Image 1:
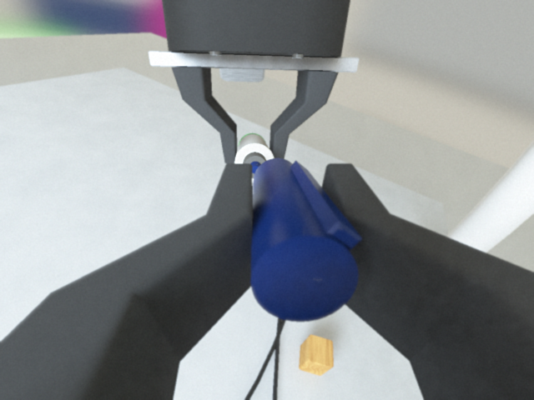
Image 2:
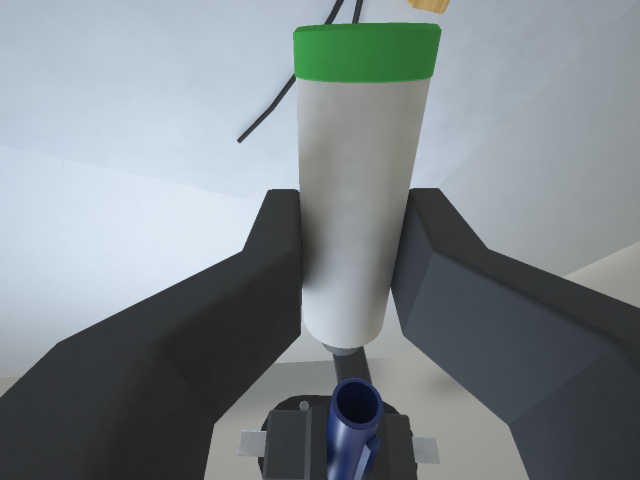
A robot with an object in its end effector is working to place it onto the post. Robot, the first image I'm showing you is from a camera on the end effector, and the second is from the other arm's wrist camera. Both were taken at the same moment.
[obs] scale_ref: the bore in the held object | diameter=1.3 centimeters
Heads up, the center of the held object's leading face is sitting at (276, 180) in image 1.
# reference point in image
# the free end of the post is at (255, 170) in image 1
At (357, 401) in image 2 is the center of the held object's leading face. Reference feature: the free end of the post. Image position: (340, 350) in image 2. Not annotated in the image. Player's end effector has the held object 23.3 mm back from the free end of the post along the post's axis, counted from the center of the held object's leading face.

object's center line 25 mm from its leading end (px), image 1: (284, 209)
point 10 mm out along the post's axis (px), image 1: (256, 175)
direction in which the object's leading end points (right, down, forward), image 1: [-0.01, -0.39, 0.92]
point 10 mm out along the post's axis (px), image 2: (338, 372)
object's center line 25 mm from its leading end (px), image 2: (349, 436)
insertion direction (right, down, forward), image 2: [-0.01, -0.82, -0.57]
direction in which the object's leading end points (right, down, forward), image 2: [0.02, -0.80, -0.59]
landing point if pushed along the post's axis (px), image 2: (364, 355)
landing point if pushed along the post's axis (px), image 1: (270, 166)

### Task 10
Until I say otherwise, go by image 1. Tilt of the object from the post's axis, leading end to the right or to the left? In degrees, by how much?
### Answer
2° right

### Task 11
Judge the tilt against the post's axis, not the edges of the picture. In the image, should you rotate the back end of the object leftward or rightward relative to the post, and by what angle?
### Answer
Rightward, 2°

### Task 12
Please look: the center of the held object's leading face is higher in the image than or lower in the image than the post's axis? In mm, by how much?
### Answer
1.4 mm higher

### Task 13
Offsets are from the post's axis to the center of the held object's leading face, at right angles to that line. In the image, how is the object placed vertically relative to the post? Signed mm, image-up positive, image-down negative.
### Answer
+1.4 mm

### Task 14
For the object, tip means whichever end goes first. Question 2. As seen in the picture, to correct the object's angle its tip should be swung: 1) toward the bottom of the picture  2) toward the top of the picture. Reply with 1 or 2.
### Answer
1

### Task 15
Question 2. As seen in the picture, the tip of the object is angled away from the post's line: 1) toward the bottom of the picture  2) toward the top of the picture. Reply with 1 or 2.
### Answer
2

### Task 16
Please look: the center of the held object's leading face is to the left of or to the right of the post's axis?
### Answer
right

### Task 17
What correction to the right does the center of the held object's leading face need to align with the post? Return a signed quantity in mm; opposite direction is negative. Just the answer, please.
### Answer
-6.4
